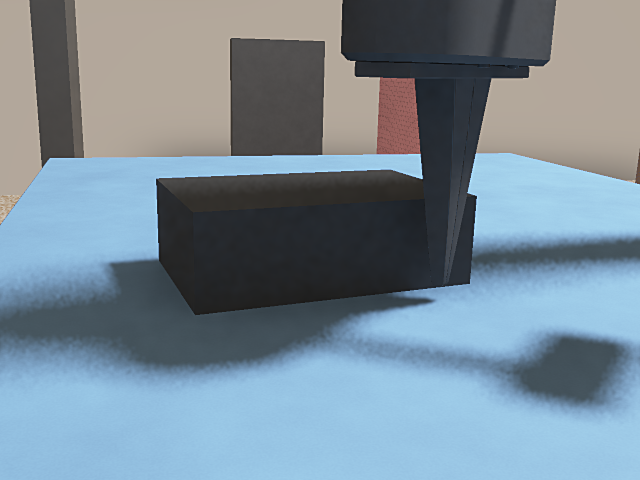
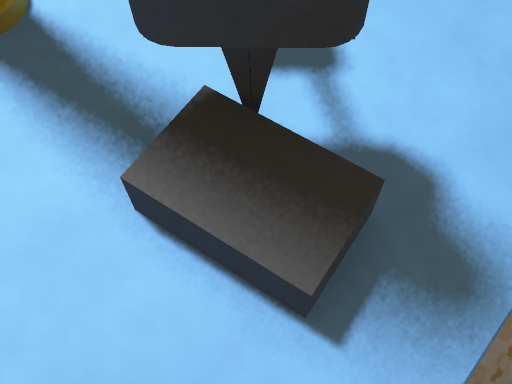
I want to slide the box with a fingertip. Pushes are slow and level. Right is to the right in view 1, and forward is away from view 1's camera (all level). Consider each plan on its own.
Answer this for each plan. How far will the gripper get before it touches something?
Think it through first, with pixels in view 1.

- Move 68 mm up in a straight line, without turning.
Path of the gripper's tip: (439, 284) to (449, 142)
Height above the table: 8 mm to 76 mm
Nothing is in the way.
Answer: All the way

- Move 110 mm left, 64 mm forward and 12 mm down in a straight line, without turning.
Path of the gripper's tip: (439, 284) to (228, 266)
Height above the table: 8 mm to -5 mm
After 9 mm, a finger hits the box at (424, 198).
Answer: About 9 mm

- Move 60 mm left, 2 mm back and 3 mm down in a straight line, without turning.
Path of the gripper's tip: (439, 284) to (315, 288)
Height above the table: 8 mm to 5 mm
After 19 mm, a finger hits the box at (401, 200).
Answer: About 19 mm
